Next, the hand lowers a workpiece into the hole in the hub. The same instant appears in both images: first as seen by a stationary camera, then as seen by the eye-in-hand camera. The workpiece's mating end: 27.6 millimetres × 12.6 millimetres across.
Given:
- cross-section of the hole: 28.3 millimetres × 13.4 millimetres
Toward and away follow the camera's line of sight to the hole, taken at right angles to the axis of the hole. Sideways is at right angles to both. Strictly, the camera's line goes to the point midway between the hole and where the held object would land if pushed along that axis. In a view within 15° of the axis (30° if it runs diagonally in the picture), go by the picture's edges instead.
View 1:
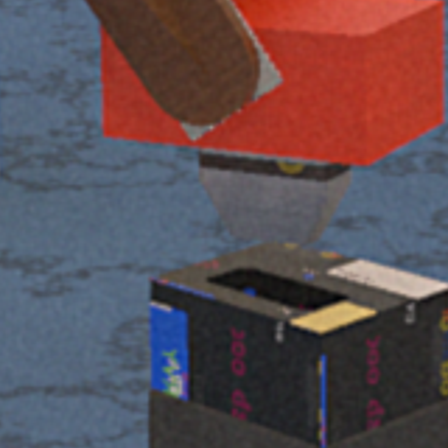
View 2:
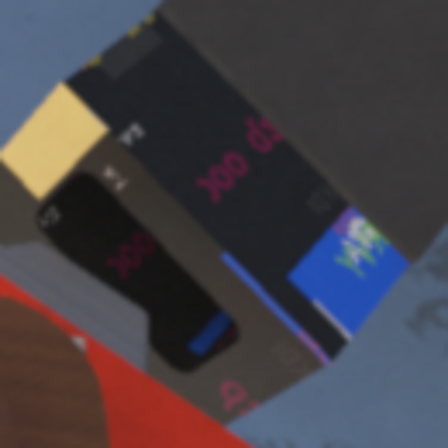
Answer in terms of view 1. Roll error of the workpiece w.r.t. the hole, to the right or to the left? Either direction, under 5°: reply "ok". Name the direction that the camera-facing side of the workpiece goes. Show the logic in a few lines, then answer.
Across its tip, its midline runs from (236,231) to (314,241)
Matched to the hole, that would run from (244,228) to (307,244)
So it's rolled about 17° to the right
Answer: right
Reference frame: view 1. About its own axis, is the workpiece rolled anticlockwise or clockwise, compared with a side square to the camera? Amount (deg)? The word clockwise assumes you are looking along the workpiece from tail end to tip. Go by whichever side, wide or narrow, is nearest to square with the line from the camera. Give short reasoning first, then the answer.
Across its tip, its midline runs from (236,231) to (314,241)
Square to the camera, that would run from (232,236) to (318,236)
So it's rolled about 25° clockwise
Answer: 25° clockwise
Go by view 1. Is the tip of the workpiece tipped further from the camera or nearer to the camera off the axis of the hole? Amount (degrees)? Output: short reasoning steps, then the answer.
If it were straight, the workpiece would be seen about 73° from end-on
It's seen about 74° from end-on
Its tail end leans 74 - 73 = 1° further from the camera, so its tip points nearer to the camera
Answer: 1° nearer
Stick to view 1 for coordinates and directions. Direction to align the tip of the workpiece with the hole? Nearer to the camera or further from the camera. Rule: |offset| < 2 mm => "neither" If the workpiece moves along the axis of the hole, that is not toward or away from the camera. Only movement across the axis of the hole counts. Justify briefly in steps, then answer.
View 1: tip at (275,236), hole at (276,288)
View 2: tip at (82,297), hole at (133,274)
Let g be the gap along the axis, d the offset away from view 1's camera, and s the offset to the right in view 1
s ≈ -0.1 mm
In view 1 it looks 9.9 mm out along the axis: 0.95 g + 0.32 d = 9.9
In view 2 it looks -2.2 mm across the axis (down is positive): 0.63 d - 0.78 s = -2.2
Solving: g = 11.6 mm, d = -3.6 mm
Answer: further
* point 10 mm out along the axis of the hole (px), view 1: (275,239)
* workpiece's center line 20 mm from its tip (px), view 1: (273,136)
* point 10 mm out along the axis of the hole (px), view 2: (91,315)
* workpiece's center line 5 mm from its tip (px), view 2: (59,320)
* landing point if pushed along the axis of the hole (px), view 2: (133,249)
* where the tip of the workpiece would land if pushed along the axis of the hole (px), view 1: (276,294)
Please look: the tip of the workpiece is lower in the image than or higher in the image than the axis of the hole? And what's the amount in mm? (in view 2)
2.3 mm higher
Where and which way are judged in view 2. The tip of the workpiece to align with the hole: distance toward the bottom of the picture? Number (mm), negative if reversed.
2.3
